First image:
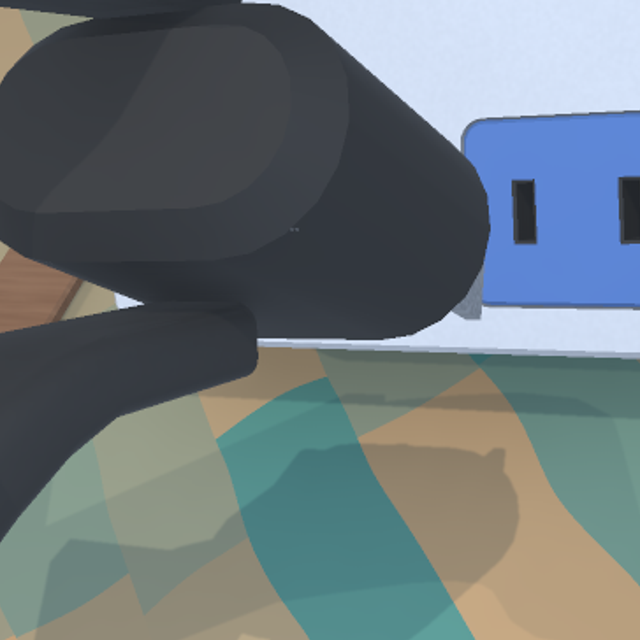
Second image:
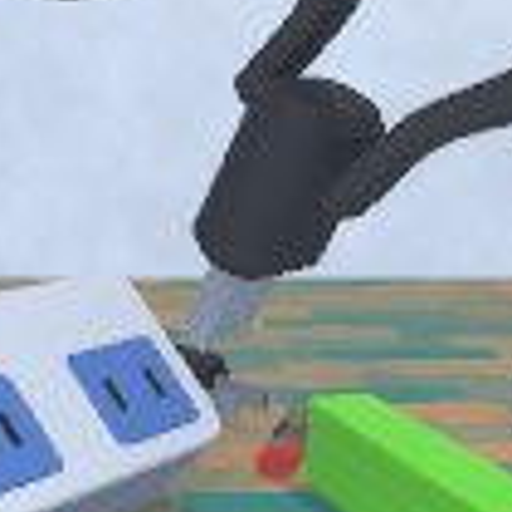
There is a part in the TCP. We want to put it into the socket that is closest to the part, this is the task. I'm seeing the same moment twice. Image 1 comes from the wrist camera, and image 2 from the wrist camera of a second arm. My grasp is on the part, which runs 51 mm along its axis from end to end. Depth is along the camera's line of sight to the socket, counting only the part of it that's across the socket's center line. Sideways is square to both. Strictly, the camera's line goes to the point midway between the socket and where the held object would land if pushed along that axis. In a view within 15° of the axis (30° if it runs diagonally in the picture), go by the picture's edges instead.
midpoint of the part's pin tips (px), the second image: (211, 338)
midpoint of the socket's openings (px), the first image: (576, 211)
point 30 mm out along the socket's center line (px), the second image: (221, 303)
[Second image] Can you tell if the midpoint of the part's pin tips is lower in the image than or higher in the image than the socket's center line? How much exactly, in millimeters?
lower, 3 mm
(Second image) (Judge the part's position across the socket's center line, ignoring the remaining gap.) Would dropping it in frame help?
No
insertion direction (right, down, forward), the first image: [0.45, -0.02, 0.89]
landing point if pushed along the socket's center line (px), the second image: (126, 420)
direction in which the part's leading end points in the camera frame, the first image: [0.43, 0.31, 0.85]
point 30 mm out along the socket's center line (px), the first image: (484, 228)
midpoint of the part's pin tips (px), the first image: (416, 289)
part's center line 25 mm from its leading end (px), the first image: (303, 222)
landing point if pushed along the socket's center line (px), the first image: (514, 263)
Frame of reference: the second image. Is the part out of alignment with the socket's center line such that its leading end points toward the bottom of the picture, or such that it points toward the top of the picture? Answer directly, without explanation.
down
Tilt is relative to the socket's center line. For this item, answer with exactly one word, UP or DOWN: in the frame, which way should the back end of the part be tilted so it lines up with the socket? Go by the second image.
DOWN
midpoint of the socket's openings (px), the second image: (135, 388)
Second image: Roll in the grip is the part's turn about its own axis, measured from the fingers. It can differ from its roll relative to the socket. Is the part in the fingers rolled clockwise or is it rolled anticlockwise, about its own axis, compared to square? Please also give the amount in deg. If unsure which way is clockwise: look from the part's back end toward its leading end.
anticlockwise, 1 degree
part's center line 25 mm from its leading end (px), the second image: (265, 226)
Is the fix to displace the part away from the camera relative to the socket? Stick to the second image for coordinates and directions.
Yes
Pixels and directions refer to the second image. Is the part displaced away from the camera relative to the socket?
No
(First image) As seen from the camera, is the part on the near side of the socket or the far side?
far
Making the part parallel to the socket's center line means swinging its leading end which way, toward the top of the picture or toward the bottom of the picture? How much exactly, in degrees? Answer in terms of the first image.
up, 18 degrees
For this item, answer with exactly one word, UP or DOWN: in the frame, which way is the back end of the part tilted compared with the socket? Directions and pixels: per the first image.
UP
